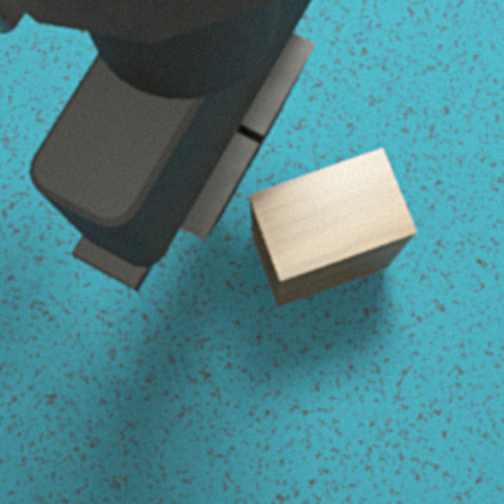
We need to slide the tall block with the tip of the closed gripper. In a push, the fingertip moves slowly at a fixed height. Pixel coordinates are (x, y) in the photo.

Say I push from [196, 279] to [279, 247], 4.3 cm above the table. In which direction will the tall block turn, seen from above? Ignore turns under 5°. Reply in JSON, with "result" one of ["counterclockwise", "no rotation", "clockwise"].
{"result": "no rotation"}
